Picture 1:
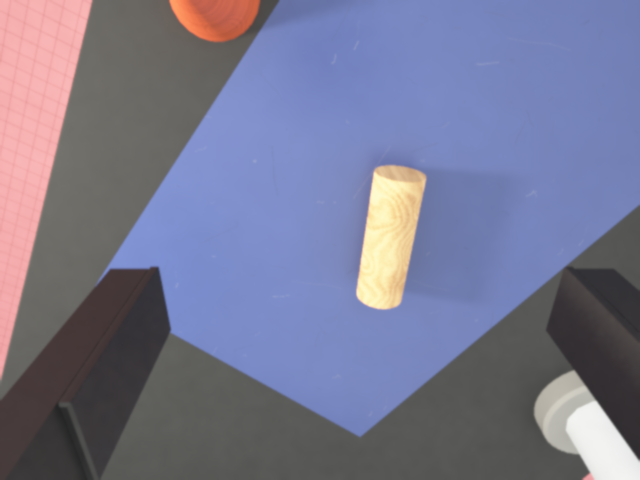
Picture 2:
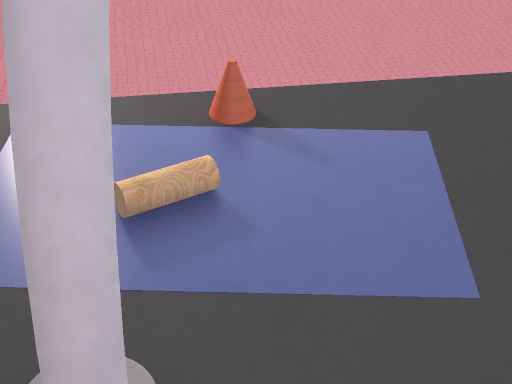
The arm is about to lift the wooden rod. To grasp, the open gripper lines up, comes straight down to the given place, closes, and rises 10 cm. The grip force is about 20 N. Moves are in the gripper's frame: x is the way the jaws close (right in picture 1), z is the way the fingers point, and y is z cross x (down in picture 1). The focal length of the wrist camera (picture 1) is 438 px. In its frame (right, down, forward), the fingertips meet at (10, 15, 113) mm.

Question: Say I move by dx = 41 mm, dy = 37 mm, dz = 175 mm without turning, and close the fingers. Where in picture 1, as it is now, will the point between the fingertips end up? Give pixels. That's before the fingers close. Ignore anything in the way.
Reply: (398, 190)

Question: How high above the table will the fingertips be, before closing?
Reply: 16 mm

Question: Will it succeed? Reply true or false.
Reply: true

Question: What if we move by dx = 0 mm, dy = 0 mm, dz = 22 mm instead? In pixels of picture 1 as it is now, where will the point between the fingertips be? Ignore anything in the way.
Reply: (354, 257)

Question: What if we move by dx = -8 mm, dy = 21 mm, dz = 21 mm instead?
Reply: (326, 313)

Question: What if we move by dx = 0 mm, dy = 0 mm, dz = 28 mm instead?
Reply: (352, 247)

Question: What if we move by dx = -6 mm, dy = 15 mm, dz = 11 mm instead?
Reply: (334, 320)
